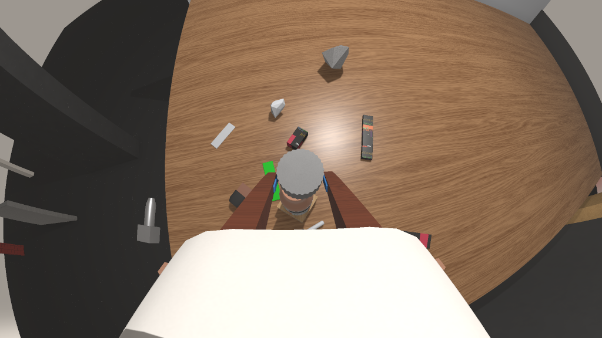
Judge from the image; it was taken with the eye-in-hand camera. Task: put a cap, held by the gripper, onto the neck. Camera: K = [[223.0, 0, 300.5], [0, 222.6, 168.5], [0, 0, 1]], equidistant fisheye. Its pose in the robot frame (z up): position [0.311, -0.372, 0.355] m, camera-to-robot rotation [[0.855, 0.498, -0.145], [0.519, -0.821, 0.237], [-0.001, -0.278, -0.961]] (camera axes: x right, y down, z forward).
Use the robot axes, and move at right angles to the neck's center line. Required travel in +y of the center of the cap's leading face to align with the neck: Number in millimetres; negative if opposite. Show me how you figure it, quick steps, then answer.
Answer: Move right ≈ -5.0 mm, along [0.85, 0.52, 0.00]
Move down in the image ≈ -2.2 mm, along [0.52, -0.85, 0.00]
y: -5.0 × 0.52 + -2.2 × -0.85 = -0.7 mm
Final answer: -0.7
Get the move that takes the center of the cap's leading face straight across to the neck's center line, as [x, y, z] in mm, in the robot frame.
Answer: [-5.4, -0.7, 0.0]
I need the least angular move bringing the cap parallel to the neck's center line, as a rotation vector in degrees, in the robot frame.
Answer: [0, 0, 0]
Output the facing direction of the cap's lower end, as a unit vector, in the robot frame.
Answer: [0.00, 0.00, -1.00]
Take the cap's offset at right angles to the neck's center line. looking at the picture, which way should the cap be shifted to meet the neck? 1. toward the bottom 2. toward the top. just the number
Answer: 2
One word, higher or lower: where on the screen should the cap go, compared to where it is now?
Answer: higher
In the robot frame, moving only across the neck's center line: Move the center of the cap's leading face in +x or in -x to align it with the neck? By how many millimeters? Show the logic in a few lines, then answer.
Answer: Move right ≈ -5.0 mm, along [0.85, 0.52, 0.00]
Move down in the image ≈ -2.2 mm, along [0.52, -0.85, 0.00]
x: -5.0 × 0.85 + -2.2 × 0.52 = -5.4 mm
Final answer: 5.4 mm -x
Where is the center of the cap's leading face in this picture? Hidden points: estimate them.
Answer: (300, 178)
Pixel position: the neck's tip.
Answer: (295, 186)
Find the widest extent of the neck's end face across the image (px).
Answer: 27
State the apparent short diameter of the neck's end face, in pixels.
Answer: 27
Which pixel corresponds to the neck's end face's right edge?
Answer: (309, 186)
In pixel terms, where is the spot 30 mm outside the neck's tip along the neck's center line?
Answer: (294, 180)
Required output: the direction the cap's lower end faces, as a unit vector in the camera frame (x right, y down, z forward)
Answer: [0.00, 0.28, 0.96]
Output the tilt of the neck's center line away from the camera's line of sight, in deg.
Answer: 12
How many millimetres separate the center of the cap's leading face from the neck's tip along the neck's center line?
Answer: Unclear from nearly end-on: about 28 to 52 mm. A look from the side would help.
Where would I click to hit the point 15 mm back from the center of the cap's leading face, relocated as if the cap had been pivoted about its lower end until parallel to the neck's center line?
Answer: (300, 173)
